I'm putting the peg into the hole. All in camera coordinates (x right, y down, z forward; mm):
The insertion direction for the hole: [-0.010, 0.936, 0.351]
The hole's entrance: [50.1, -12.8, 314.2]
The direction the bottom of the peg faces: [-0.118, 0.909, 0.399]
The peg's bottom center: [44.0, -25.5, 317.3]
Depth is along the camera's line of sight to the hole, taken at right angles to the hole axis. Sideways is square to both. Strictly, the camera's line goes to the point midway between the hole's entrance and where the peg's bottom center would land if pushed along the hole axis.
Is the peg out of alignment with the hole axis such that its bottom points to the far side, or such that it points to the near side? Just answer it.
far side
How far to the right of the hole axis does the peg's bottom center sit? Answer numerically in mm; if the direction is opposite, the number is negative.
-7
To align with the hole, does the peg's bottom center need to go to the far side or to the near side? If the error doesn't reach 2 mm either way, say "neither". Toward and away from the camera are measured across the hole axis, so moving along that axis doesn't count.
near side
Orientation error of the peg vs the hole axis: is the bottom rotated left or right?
left
